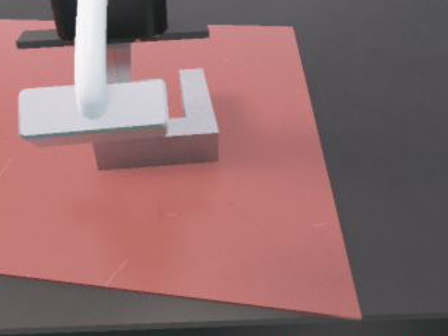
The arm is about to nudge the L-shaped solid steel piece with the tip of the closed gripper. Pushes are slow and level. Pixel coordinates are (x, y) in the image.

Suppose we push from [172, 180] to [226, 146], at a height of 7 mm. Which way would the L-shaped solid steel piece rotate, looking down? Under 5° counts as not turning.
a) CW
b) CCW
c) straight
b
